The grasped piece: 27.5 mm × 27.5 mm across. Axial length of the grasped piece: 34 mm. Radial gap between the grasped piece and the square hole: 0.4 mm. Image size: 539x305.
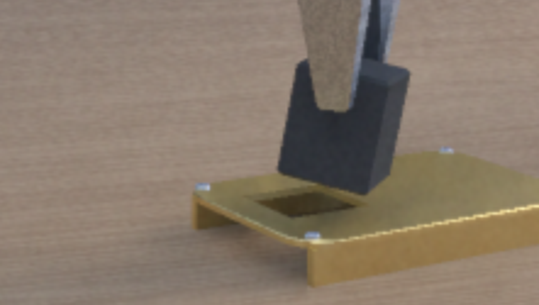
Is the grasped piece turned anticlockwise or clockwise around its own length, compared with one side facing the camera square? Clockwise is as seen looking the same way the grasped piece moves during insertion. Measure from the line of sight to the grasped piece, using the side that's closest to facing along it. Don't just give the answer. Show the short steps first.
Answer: Across its lower end, its midline runs from (293, 166) to (374, 187)
Square to the camera, that would run from (291, 168) to (375, 184)
So it's rolled about 13° clockwise
So: Clockwise

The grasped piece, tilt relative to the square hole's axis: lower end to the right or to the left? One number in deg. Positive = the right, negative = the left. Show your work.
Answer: Lower end at (333, 176)
10 mm back along its center line: (340, 144)
If it were straight, that would be at (334, 143)
The difference has a component of 5.8 px to the right
At about 3.42 px/mm, that's 5.8 / 3.42 = 1.7 mm
Its tail end leans asin(1.7 / 10) = 10° that way, so its lower end points to the left
So: -10

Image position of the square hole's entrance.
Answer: (305, 200)

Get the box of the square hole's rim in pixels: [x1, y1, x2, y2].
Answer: [241, 184, 371, 218]

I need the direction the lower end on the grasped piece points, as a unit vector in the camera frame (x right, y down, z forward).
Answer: [-0.20, 0.94, 0.29]

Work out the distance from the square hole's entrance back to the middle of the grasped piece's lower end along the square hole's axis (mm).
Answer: 11.0

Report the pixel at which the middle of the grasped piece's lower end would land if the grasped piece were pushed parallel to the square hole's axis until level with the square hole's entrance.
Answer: (332, 212)
